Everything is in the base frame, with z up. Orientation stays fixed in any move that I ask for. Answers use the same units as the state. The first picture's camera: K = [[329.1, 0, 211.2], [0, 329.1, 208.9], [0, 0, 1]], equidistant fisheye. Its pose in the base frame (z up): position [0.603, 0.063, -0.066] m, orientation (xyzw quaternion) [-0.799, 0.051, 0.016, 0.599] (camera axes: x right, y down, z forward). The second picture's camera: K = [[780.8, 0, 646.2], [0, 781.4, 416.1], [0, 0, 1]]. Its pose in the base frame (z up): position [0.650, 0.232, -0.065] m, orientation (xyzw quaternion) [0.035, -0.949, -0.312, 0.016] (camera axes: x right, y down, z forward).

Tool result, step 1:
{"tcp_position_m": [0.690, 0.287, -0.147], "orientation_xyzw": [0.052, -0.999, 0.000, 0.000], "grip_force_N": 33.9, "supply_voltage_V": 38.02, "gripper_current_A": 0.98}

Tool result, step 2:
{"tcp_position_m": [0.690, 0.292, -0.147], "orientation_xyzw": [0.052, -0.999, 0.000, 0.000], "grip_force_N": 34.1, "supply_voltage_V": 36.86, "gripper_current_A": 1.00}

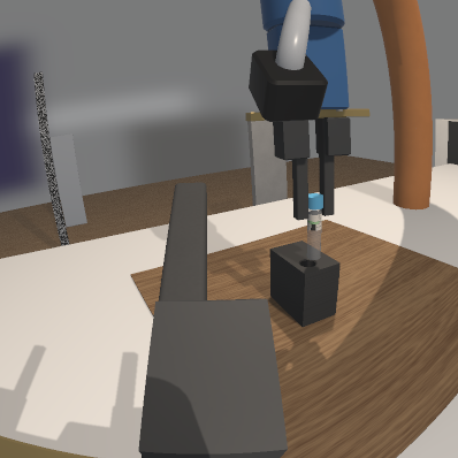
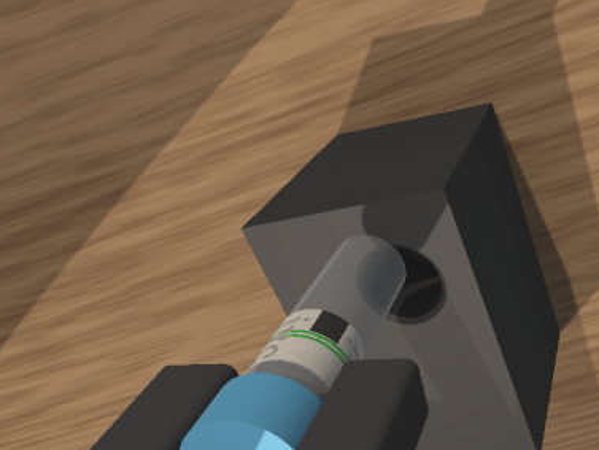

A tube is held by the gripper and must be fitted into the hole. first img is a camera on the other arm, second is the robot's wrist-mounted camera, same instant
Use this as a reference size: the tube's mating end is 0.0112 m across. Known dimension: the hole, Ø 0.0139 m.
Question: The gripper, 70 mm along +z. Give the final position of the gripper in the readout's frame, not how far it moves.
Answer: [0.690, 0.292, -0.077]
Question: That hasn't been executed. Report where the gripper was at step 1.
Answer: [0.690, 0.287, -0.147]
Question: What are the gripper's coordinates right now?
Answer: [0.690, 0.292, -0.147]
